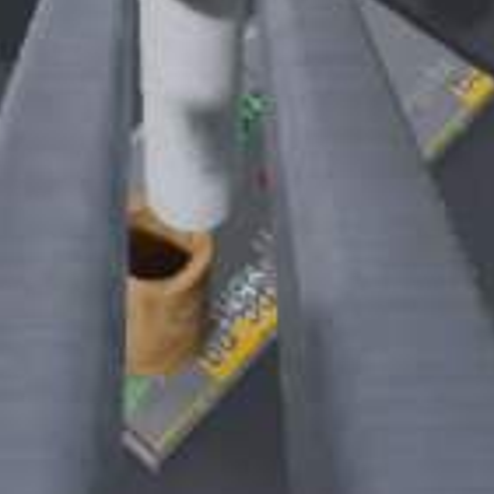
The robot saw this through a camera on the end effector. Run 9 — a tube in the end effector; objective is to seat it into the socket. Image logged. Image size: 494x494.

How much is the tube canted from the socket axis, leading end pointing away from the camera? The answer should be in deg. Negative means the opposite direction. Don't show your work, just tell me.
0.0
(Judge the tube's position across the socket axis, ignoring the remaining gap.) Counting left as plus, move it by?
4.8 mm
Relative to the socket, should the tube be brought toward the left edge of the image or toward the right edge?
It should be brought toward the left edge.
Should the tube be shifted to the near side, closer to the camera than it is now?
No
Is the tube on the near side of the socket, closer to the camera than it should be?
Yes
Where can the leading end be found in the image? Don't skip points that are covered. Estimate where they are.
(192, 189)
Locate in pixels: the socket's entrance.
(153, 243)
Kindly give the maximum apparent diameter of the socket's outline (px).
83
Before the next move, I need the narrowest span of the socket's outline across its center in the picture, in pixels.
75
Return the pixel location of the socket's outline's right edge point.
(195, 242)
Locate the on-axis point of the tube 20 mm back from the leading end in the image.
(192, 91)
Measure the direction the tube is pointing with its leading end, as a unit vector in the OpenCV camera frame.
[-0.01, 0.67, 0.74]
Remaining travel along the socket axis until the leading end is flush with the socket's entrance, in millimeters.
31.5 mm
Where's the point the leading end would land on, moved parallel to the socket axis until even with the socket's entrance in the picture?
(192, 317)
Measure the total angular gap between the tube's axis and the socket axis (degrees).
0.0
